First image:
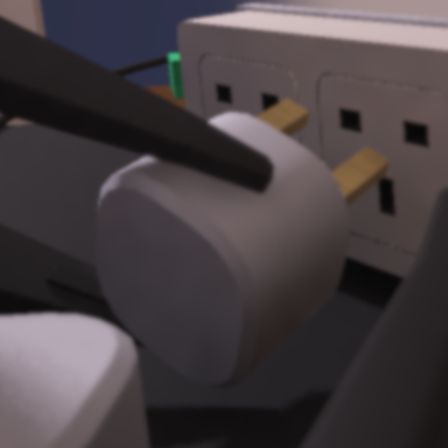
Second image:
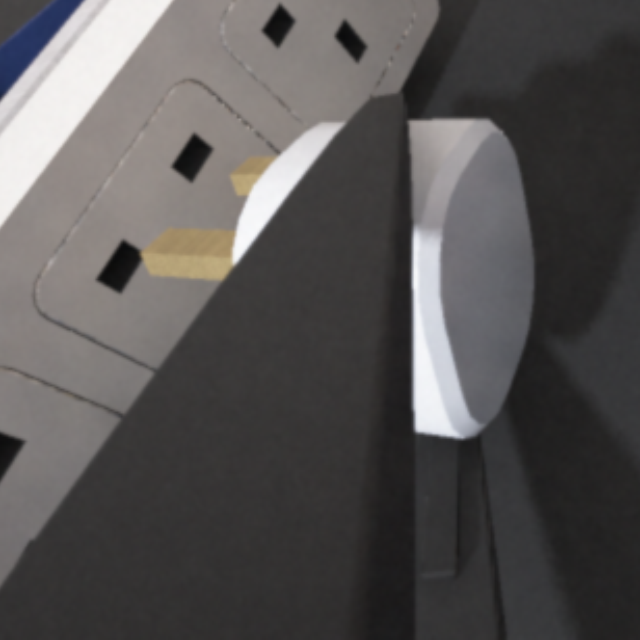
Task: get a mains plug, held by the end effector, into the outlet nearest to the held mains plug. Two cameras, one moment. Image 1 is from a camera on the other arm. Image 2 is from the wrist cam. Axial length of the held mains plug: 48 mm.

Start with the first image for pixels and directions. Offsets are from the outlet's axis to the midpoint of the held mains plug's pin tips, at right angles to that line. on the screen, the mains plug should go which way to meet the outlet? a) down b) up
a
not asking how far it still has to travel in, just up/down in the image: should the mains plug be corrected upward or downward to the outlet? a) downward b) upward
a
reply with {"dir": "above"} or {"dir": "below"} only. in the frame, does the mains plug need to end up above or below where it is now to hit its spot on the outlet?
{"dir": "below"}
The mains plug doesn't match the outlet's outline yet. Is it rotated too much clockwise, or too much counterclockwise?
It's rotated too much clockwise.
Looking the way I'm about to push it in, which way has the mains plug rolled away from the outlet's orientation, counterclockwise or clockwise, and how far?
Clockwise, 26.6°.
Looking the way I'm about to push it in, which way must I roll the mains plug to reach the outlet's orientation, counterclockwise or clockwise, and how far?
Counterclockwise, 26.6°.
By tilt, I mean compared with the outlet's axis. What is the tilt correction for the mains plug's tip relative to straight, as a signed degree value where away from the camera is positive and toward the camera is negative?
-6.3°
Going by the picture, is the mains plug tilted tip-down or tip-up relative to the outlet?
tip-up
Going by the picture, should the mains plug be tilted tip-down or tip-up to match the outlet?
tip-down
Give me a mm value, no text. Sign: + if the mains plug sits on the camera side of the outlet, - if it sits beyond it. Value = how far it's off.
-2
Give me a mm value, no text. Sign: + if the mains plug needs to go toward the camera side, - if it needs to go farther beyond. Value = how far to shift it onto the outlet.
2
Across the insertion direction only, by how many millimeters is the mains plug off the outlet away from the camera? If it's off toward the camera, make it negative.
+2 mm
